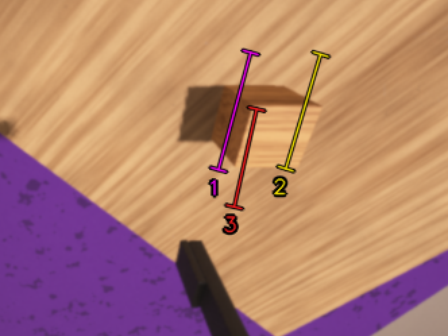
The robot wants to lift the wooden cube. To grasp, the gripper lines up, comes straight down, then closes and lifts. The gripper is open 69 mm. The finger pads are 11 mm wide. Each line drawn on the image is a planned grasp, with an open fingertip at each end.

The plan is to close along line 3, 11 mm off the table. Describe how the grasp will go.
A finger hits the wooden cube on the way in.
